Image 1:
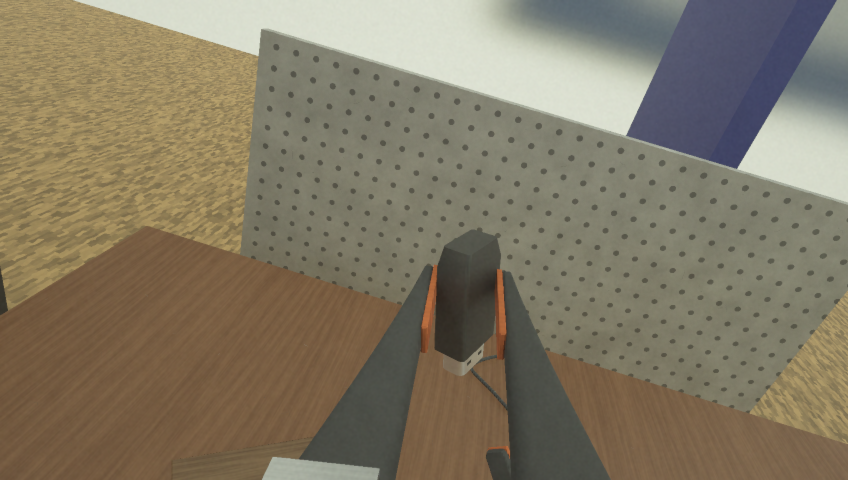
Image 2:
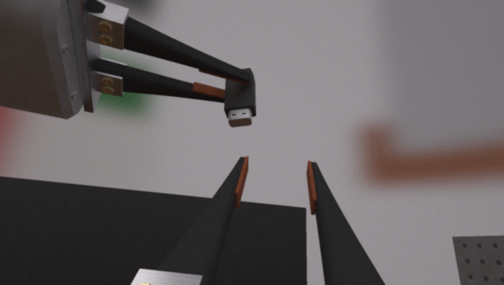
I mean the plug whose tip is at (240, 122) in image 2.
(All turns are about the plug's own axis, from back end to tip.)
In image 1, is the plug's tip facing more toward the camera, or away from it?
away
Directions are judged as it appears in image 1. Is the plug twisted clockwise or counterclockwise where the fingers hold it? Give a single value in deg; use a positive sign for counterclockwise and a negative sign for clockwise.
-31
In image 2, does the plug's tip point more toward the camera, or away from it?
toward
